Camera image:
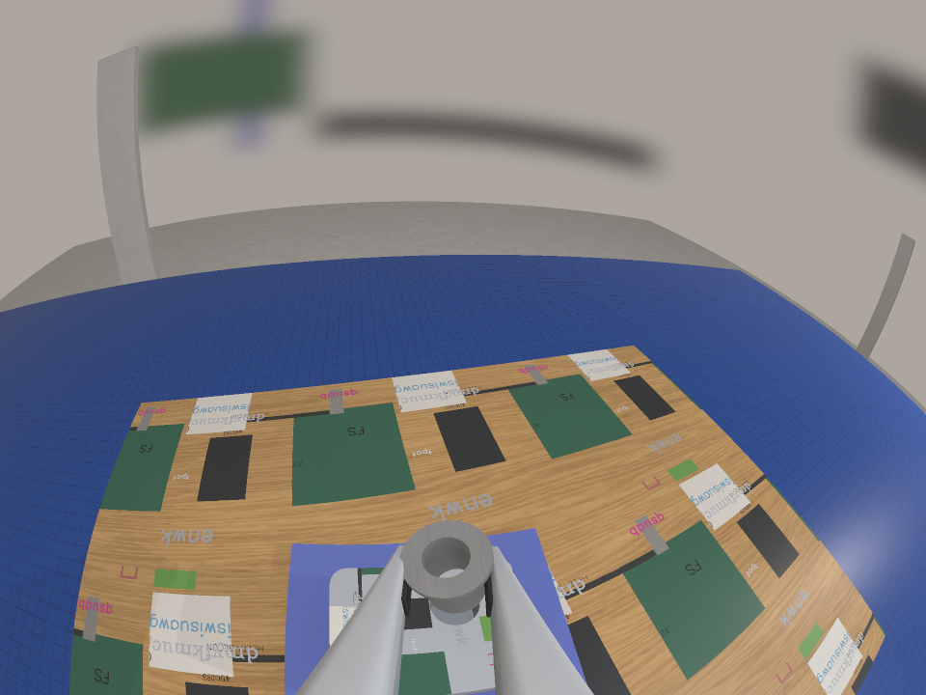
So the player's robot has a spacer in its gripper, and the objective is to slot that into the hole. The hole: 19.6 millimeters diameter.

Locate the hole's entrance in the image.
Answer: [454, 602]
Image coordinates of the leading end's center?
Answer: [456, 586]
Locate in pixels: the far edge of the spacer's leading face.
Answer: [462, 562]
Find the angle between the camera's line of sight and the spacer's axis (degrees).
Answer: 26°
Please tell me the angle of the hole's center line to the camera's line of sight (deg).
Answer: 17°
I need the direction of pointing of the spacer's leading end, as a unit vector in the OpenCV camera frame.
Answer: [0.12, 0.89, 0.45]
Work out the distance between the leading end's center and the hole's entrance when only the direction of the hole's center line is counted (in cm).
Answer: 3.06 cm
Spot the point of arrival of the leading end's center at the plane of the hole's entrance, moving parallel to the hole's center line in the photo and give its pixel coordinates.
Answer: [450, 610]
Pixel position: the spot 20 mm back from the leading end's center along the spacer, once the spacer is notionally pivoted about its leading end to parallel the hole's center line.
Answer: [461, 563]
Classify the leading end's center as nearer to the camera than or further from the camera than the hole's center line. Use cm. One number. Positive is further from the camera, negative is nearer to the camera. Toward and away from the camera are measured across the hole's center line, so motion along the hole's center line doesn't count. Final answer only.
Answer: -0.39
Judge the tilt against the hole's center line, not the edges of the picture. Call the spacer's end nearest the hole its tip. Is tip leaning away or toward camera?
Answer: toward
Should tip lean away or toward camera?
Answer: away
